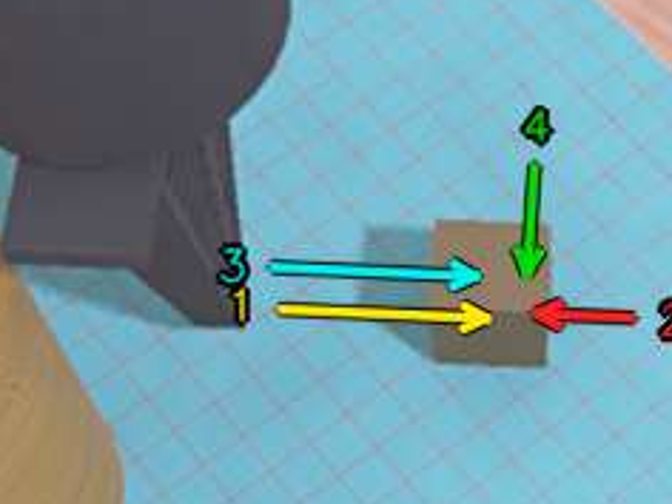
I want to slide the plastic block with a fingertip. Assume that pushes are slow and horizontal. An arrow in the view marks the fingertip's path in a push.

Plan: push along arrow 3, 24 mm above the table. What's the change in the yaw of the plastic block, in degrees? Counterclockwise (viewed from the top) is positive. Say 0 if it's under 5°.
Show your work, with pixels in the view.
The push goes from [272, 267] to [475, 276].
In the view, it goes mostly right.
The center of mass is at [492, 295]. Projected to the push's height, it's at [490, 276].
The push's line passes through the center of mass.
Pushing right, through the center of mass, slides it with almost no turn.
Answer: 0
